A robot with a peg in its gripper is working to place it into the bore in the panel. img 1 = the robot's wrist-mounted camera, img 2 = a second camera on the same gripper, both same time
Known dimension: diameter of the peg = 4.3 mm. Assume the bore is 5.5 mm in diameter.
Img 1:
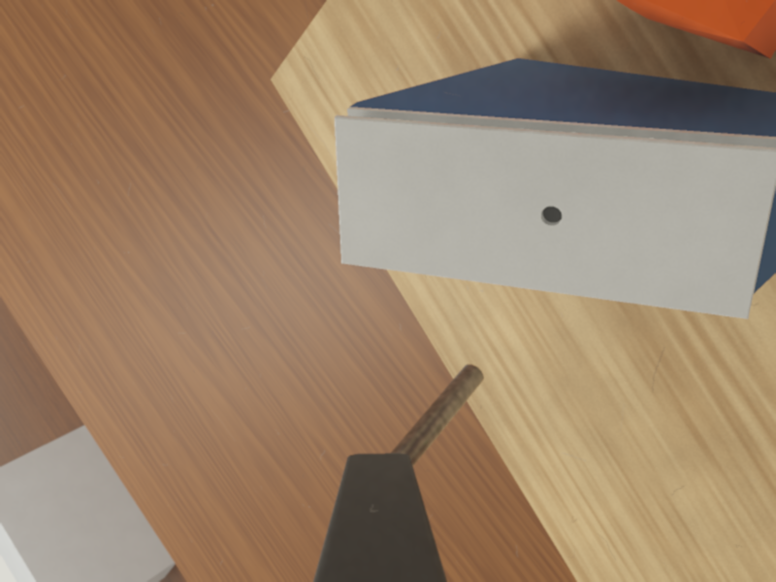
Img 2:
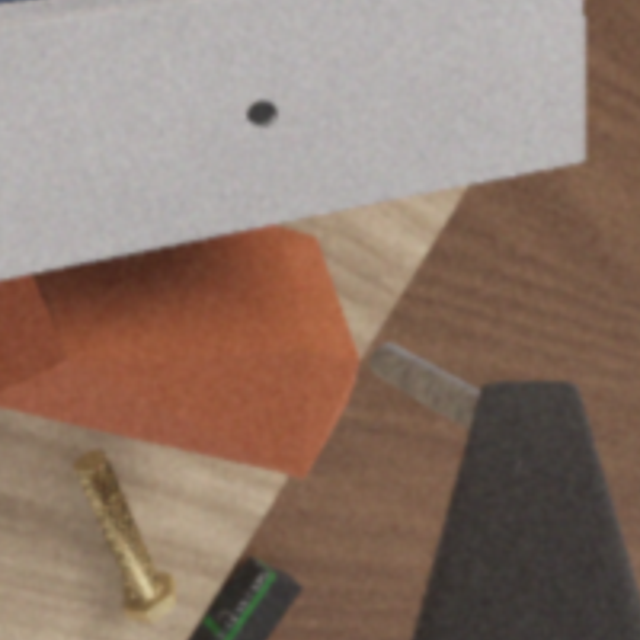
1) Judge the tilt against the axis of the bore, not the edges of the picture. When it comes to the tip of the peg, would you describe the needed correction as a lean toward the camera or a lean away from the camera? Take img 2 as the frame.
Toward
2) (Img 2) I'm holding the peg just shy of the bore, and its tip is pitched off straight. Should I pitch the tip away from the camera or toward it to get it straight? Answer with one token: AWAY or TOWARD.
TOWARD
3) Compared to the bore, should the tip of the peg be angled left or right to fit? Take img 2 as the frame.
Right.
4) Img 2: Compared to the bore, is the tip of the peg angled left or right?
Left.
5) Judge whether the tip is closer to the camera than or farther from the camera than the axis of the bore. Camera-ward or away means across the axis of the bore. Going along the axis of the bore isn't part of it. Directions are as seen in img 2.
closer
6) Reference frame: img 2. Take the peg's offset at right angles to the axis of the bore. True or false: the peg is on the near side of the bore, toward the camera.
True
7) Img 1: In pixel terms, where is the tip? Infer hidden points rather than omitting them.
(475, 371)
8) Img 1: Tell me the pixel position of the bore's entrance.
(551, 216)
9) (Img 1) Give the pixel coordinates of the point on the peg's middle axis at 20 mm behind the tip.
(414, 444)
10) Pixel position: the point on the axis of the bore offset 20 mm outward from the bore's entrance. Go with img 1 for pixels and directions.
(537, 244)
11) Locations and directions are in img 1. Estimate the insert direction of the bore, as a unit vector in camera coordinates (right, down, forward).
[0.34, -0.43, 0.84]
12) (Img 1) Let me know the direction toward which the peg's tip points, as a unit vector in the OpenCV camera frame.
[0.57, -0.55, 0.61]
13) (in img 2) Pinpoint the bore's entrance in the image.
(262, 114)
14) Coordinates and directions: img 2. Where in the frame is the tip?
(383, 359)
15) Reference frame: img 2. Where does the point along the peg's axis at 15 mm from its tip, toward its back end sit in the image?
(450, 396)
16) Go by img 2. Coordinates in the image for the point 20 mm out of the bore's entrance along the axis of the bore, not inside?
(285, 162)
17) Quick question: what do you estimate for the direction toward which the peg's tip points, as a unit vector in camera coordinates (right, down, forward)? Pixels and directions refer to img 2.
[-0.60, -0.14, 0.79]
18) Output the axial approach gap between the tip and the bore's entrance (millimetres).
79 mm
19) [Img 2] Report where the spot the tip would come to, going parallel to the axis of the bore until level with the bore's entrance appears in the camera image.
(263, 110)
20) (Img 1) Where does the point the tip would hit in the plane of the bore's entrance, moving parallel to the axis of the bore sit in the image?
(550, 218)
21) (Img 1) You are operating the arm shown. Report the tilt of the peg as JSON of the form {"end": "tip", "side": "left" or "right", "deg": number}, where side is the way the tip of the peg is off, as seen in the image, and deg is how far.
{"end": "tip", "side": "right", "deg": 11}
